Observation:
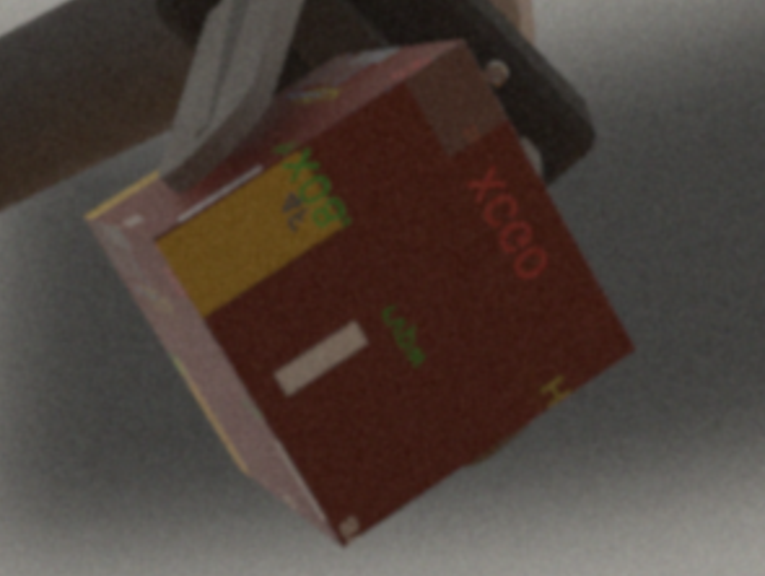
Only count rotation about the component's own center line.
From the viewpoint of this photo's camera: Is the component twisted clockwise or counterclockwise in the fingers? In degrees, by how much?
clockwise, 14.7°

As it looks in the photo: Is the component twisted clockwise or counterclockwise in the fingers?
clockwise
